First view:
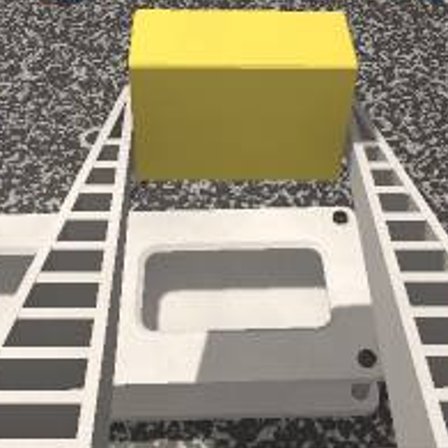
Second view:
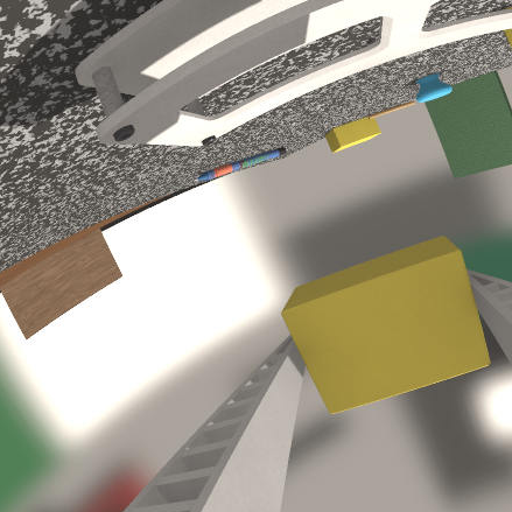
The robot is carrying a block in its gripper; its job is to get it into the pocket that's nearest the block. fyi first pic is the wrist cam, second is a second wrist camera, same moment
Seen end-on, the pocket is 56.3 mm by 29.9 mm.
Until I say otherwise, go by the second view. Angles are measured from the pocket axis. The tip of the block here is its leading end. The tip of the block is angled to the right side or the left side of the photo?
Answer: It is angled to the right side.
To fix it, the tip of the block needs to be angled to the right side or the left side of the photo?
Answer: It needs to be angled to the left side.
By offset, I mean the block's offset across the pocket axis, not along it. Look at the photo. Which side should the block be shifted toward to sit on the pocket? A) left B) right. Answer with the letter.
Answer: B
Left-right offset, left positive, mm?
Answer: 1 mm
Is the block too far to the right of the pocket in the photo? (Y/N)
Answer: N
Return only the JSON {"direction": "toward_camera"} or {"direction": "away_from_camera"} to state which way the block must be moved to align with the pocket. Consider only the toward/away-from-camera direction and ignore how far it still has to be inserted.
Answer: {"direction": "away_from_camera"}
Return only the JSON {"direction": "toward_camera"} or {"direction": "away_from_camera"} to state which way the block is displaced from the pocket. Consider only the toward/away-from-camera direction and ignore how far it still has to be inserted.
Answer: {"direction": "toward_camera"}
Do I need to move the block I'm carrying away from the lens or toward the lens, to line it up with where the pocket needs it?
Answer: I need to move it away from the lens.
